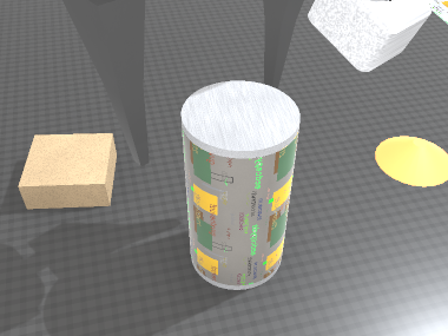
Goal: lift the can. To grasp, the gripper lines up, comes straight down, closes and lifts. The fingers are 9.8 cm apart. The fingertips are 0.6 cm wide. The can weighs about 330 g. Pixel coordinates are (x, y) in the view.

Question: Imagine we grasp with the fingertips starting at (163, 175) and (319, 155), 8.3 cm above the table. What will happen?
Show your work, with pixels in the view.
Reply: Way in: clear.
The fingers overlap it by 3.9 cm from their tips.
Width at the pads: 6.5 cm
Once gripped, the pads press on it head-on.
Weight: about 330 g
Center of mass: (238, 192), 0.1 cm horizontally from the middle of where it's gripped
The pads can hold that.
Answer: It's held firmly, and lifts cleanly.
